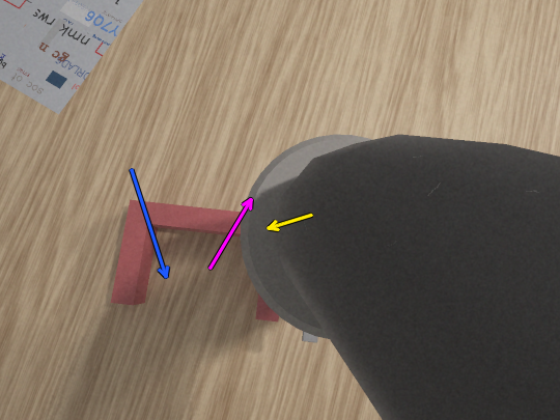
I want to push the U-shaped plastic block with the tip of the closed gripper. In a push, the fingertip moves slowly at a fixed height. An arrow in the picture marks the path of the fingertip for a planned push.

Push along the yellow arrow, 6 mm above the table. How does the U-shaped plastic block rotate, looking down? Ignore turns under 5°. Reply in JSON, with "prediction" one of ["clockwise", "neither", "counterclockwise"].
{"prediction": "neither"}
